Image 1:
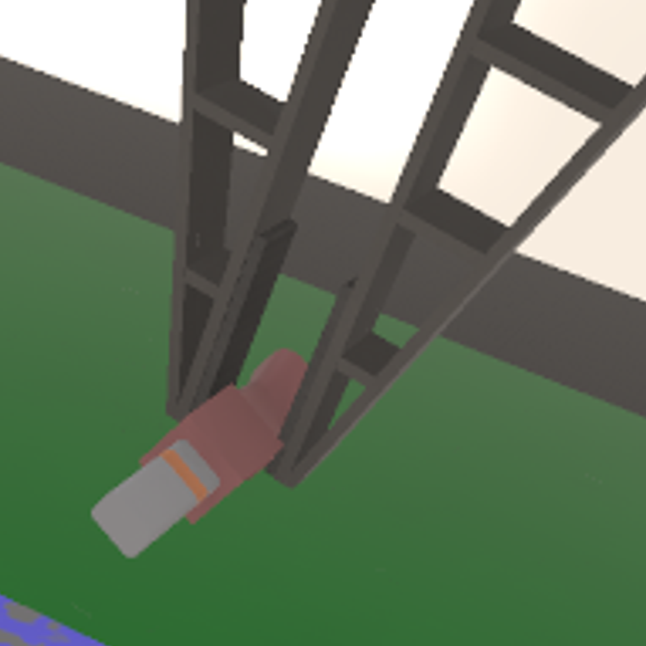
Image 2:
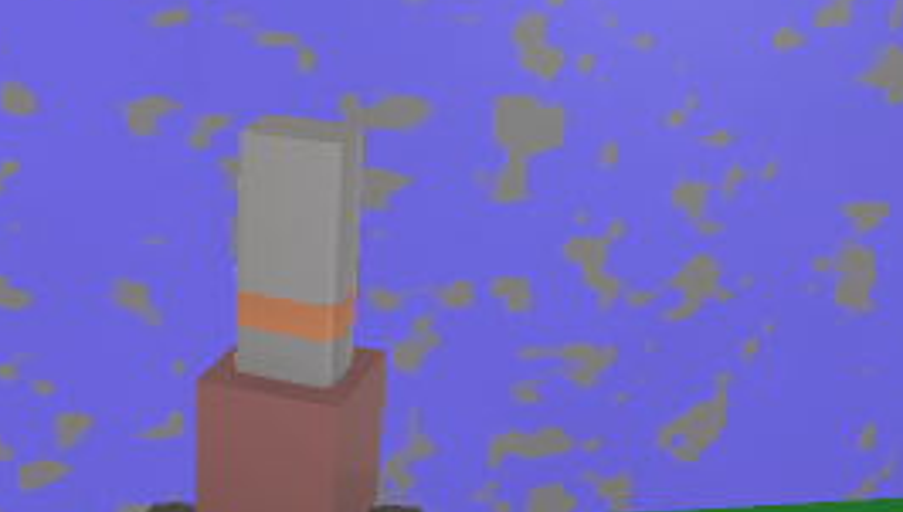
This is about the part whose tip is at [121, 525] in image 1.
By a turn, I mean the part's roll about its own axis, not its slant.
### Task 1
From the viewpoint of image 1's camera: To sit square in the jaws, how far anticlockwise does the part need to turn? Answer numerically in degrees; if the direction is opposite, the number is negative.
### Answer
23

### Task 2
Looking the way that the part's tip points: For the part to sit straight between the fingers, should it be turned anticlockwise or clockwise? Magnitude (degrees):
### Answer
23 degrees clockwise
